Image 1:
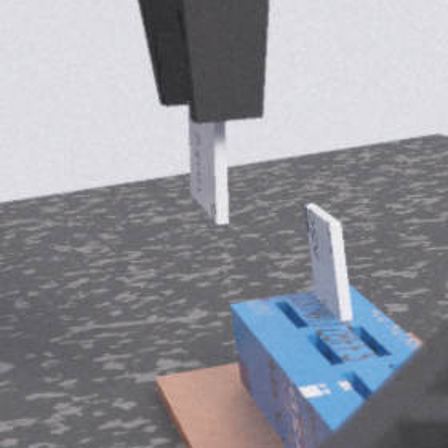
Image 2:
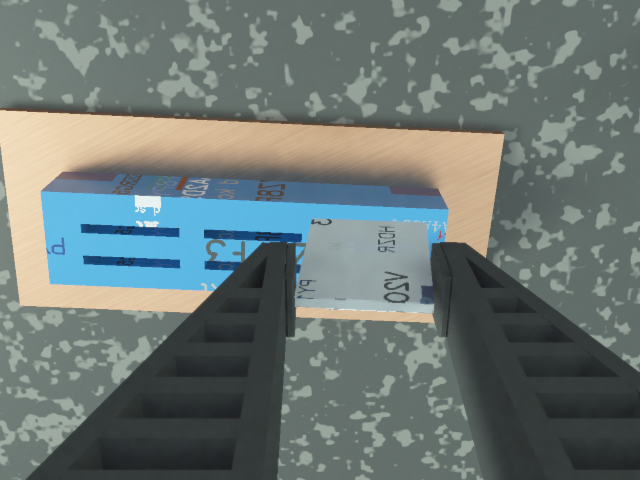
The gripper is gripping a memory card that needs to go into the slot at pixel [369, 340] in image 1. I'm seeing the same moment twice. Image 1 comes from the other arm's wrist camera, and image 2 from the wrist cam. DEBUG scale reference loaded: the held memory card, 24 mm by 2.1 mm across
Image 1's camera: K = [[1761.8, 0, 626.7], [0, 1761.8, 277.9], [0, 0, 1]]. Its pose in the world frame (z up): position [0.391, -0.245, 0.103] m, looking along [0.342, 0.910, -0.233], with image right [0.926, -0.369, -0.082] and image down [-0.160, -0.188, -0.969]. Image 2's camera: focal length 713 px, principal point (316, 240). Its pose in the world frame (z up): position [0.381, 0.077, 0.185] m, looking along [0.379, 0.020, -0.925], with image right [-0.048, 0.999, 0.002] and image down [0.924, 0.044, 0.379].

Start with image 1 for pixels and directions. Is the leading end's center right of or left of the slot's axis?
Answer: left

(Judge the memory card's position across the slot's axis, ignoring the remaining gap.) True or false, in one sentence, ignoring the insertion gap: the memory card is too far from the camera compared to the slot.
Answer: True, it is too far from the camera.

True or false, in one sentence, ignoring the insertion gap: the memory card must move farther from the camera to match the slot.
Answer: False, it must not move farther from the camera.

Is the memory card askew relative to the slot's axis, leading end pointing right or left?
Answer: left

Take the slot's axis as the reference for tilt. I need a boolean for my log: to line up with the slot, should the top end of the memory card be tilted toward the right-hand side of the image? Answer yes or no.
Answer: no

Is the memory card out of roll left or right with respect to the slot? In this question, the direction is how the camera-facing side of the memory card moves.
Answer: right

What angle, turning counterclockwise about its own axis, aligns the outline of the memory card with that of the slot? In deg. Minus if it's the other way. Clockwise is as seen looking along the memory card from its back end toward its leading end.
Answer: -3

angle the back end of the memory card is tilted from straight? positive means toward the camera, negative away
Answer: +4°

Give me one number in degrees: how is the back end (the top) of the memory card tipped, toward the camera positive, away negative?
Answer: +4°

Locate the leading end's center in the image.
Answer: (209, 209)

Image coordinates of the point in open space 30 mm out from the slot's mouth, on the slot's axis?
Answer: (350, 180)

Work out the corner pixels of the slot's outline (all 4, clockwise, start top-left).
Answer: (348, 327), (360, 325), (392, 354), (379, 357)

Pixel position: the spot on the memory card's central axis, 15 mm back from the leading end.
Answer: (206, 131)

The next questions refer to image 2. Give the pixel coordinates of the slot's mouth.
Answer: (252, 267)

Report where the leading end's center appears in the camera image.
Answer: (368, 224)

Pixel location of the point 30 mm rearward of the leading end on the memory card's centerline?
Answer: (363, 299)

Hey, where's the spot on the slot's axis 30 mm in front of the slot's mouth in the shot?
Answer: (241, 325)

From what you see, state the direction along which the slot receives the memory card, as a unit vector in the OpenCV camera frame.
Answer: [0.00, -0.38, 0.93]

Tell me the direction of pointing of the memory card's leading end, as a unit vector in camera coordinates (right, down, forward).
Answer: [0.09, -0.46, 0.89]

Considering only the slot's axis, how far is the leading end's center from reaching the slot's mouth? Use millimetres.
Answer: 24 mm

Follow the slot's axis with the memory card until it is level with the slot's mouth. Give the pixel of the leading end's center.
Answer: (361, 188)

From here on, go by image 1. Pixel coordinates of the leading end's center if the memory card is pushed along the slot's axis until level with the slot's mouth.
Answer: (226, 330)
